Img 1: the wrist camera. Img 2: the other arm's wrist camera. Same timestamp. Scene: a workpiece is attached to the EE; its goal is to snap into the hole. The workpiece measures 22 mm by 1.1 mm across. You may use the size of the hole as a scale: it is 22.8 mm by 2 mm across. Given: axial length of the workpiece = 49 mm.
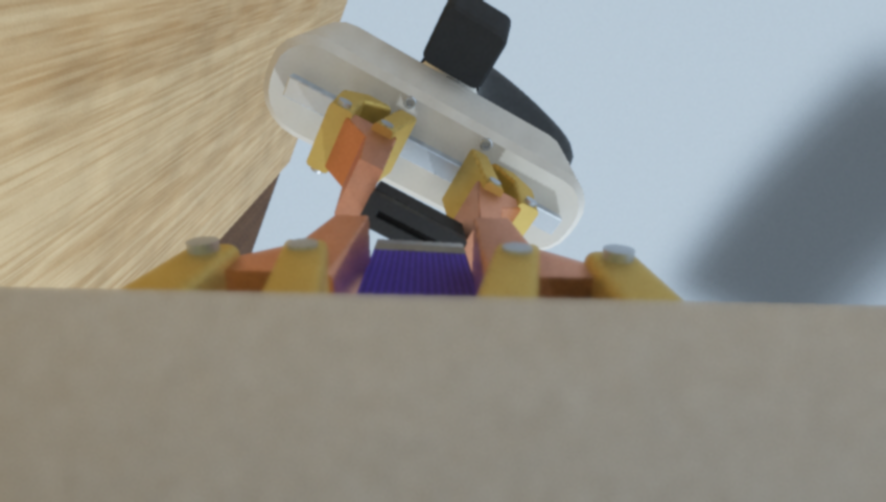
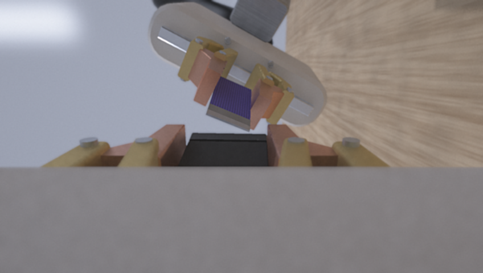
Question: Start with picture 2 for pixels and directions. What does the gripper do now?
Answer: Swing the workpiece's tail end 2° further from the camera, pivoting on its tip. Turn it 25° clockwise, as seen from its tail end. Move the workpiece 2.2 mm to the right and 1.5 mm further from the camera. Then slide it straight in.
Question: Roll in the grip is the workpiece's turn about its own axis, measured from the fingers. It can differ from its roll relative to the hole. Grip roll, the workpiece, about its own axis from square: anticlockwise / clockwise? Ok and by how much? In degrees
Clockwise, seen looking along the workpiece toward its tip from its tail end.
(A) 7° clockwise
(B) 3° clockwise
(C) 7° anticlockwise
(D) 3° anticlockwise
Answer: B
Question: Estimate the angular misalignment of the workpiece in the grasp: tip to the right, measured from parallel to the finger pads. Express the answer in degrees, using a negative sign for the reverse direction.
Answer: +3
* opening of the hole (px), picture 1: (412,232)
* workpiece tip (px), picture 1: (420,243)
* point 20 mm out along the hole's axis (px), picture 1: (409,252)
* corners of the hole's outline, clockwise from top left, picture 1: (378,210), (449,247), (445,253), (375,216)
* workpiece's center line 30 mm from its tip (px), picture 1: (419,279)
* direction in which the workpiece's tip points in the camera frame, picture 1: [-0.04, -0.26, 0.97]
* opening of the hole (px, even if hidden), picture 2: (229,143)
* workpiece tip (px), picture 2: (228,122)
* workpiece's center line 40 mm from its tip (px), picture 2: (234,88)
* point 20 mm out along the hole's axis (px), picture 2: (233,121)
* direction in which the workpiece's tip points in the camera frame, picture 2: [-0.05, 0.55, -0.83]
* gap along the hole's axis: 14.7 mm
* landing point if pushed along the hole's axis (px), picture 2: (224,139)
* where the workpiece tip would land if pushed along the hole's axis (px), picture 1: (421,229)
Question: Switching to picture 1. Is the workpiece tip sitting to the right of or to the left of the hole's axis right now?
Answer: right
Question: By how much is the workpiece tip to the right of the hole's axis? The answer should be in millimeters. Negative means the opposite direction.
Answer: +2.5
